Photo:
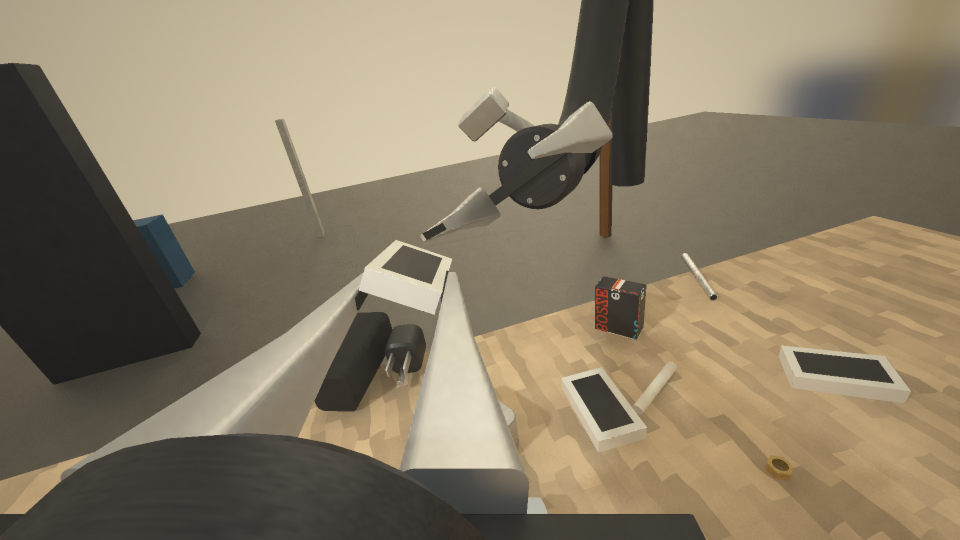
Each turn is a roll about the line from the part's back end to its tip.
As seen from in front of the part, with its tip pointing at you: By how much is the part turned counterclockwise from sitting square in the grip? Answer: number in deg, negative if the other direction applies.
+19
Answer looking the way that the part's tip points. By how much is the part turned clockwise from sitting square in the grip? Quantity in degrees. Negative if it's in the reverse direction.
+19
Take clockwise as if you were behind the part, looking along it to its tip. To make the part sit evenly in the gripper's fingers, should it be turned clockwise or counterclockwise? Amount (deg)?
Counterclockwise, 19°
